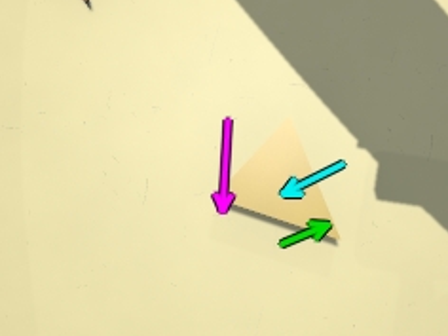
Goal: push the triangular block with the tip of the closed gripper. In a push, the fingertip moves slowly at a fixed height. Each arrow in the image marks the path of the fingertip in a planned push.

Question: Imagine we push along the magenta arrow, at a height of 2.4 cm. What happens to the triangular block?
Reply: It slides, and turns counterclockwise by about 30° (seen from above).

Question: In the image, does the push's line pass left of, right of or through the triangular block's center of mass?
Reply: Left of it

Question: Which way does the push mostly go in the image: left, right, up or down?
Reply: down

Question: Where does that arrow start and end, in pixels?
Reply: From [227, 120] to [222, 210]
